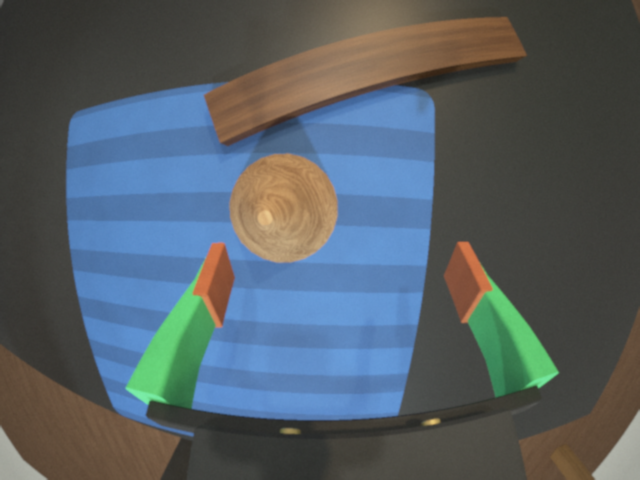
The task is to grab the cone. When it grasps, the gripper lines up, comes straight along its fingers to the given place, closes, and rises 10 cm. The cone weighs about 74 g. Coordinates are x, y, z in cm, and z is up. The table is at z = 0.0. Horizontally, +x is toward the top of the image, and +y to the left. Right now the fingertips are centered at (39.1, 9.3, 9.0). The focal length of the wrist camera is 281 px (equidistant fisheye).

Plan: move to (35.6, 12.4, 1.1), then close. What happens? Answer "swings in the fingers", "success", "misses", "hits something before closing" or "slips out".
misses

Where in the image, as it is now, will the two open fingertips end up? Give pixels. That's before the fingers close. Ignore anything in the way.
(227, 279) and (358, 279)
